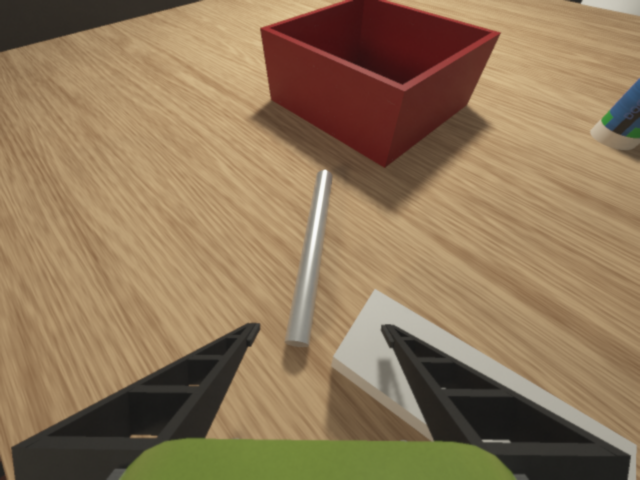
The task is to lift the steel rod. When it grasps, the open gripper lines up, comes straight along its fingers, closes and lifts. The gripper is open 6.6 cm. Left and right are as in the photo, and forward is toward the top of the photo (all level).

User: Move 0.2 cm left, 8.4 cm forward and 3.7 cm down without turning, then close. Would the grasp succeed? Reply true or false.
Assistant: true

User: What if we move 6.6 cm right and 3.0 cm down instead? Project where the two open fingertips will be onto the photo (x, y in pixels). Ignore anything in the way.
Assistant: (371, 340) and (473, 341)

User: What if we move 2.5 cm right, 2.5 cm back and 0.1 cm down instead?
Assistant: (303, 378) and (436, 380)
